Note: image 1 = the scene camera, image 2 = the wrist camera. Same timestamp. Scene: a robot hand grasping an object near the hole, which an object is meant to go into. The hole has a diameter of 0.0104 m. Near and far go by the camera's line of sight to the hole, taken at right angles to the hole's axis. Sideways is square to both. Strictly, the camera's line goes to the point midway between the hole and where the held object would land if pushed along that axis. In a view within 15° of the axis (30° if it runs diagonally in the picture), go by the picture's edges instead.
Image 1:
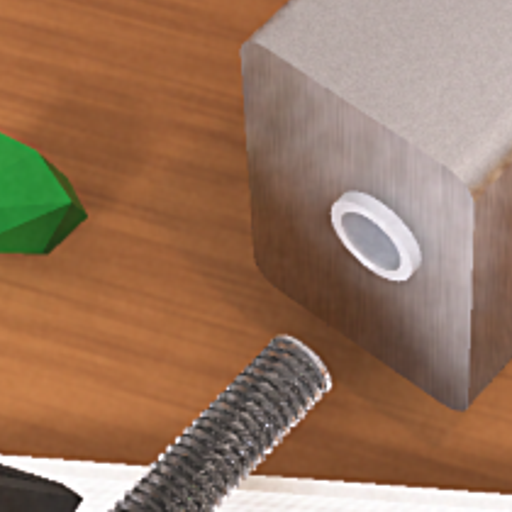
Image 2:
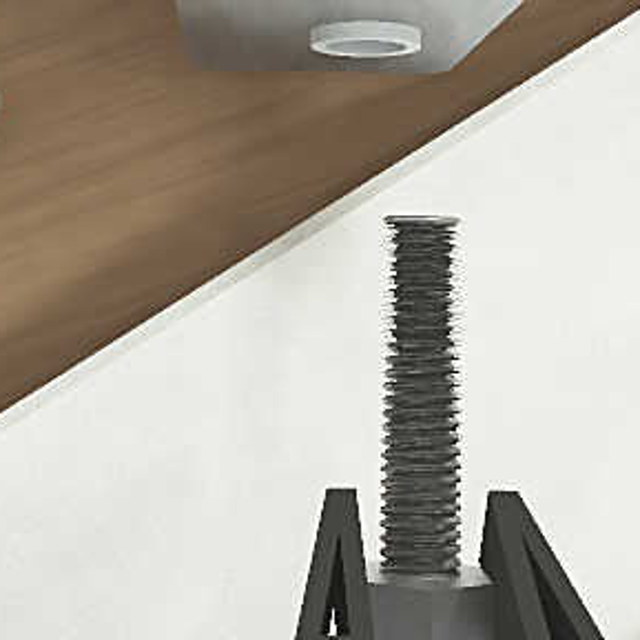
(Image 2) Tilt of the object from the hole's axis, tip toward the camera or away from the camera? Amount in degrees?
0°

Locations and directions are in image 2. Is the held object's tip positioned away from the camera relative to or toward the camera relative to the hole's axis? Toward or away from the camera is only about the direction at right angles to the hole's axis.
toward

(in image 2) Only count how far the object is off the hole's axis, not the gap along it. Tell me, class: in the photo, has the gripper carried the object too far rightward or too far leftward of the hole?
It has carried it too far rightward.

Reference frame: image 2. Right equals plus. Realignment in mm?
-7.2 mm

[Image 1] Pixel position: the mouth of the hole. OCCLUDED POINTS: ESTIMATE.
[371, 241]

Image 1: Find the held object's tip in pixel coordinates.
[303, 361]

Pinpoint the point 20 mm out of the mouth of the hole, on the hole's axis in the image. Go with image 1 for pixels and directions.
[273, 343]

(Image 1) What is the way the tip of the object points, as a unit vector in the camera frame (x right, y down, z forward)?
[0.60, -0.58, 0.55]

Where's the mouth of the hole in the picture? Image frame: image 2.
[365, 47]

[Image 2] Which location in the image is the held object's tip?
[422, 217]

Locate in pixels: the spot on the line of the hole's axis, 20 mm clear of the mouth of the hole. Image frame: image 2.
[364, 204]

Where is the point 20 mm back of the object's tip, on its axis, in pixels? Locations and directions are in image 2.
[421, 384]

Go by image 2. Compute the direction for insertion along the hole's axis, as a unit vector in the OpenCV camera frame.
[0.02, -0.99, 0.13]

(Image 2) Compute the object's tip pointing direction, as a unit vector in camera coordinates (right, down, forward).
[0.02, -0.99, 0.12]

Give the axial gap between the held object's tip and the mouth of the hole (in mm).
21.6

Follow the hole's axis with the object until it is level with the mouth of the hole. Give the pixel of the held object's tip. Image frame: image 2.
[423, 42]

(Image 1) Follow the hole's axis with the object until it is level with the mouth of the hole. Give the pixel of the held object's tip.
[410, 249]
